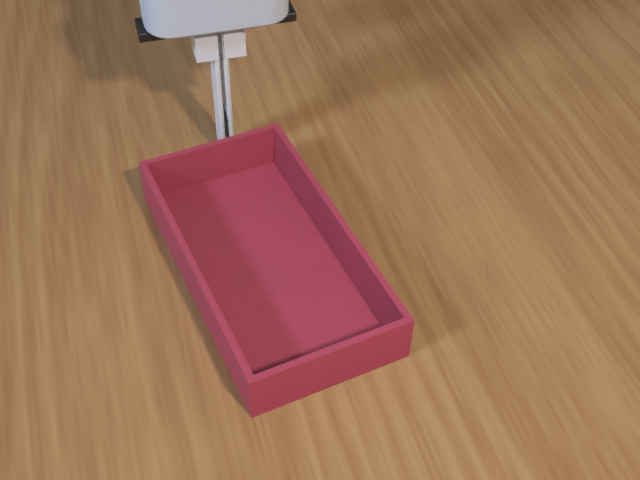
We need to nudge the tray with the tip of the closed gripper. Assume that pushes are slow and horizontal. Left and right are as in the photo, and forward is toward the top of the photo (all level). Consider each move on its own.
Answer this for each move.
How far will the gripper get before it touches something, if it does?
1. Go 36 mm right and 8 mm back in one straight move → About 21 mm
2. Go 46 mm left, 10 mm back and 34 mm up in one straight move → All the way
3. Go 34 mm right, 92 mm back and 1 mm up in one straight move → About 13 mm
